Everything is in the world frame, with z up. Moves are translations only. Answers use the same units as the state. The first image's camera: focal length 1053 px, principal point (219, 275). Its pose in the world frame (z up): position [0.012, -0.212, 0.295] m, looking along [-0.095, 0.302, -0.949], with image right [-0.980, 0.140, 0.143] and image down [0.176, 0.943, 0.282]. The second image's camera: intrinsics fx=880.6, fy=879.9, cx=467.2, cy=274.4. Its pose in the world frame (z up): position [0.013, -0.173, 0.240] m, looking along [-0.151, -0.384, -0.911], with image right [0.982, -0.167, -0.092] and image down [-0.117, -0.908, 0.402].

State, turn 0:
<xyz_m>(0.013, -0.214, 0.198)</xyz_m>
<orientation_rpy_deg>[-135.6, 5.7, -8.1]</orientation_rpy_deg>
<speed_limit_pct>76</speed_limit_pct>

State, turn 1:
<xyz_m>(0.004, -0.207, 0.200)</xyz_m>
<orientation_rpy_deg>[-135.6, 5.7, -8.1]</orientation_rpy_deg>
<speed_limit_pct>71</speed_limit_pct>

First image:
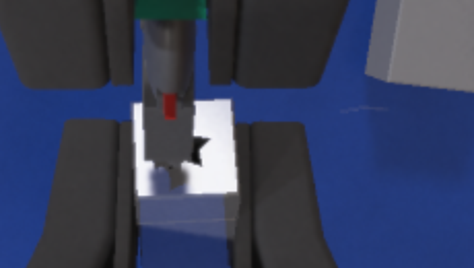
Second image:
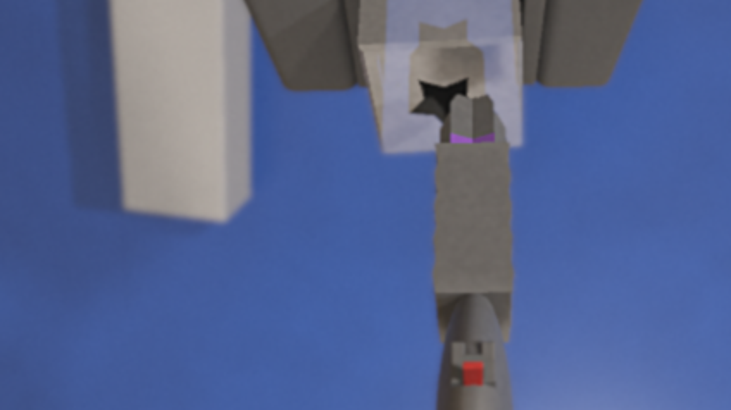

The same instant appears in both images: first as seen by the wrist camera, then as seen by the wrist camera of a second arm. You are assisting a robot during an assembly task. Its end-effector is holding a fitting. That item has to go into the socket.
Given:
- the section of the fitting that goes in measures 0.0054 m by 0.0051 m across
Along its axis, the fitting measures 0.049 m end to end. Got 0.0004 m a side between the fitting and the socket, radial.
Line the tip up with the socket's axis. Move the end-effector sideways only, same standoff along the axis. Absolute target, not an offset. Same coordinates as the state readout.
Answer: (0.001, -0.209, 0.199)
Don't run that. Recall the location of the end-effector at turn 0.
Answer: (0.013, -0.214, 0.198)
